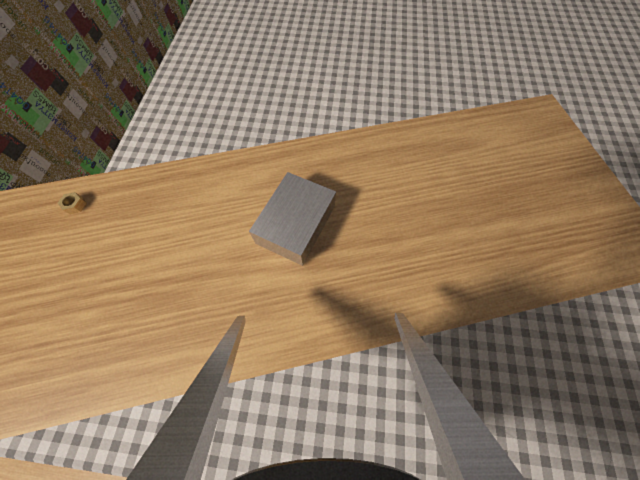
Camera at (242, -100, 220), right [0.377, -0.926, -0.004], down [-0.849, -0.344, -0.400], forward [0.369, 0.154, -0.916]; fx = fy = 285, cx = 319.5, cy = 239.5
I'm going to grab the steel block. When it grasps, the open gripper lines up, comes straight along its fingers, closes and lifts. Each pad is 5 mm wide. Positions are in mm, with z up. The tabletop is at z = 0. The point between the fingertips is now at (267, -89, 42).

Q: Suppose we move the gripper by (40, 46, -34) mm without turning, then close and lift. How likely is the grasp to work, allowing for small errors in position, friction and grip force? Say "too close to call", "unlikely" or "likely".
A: unlikely

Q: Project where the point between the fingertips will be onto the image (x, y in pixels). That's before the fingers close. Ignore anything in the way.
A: (285, 253)

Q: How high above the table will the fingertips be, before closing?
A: 8 mm

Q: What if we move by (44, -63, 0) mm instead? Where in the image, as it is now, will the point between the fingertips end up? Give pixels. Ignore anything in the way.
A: (438, 288)

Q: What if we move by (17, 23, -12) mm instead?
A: (297, 283)
